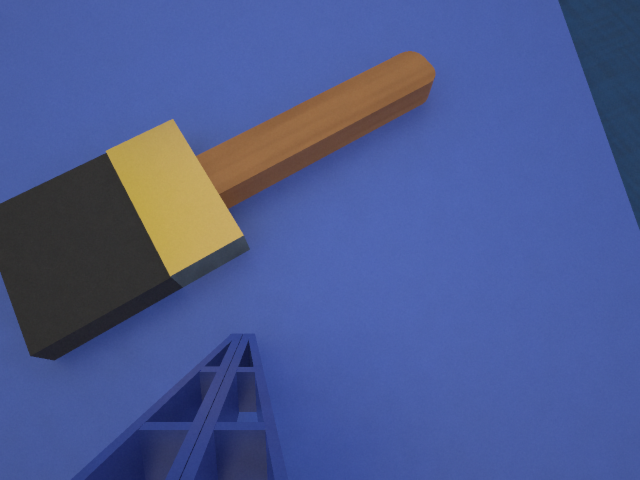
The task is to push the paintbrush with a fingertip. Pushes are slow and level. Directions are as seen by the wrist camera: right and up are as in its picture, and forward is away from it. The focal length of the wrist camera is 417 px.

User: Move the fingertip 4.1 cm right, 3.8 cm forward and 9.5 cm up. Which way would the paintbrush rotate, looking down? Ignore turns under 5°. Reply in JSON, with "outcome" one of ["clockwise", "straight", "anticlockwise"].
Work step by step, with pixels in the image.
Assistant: The push goes from (244, 346) to (364, 84).
In the image, it goes mostly up.
The center of mass is at (196, 190).
The push's line passes right of the center of mass.
Pushing up, right of the center of mass, turns it counterclockwise.
Answer: {"outcome": "anticlockwise"}

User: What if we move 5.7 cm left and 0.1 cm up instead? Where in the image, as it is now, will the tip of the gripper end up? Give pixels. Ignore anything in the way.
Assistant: (59, 343)
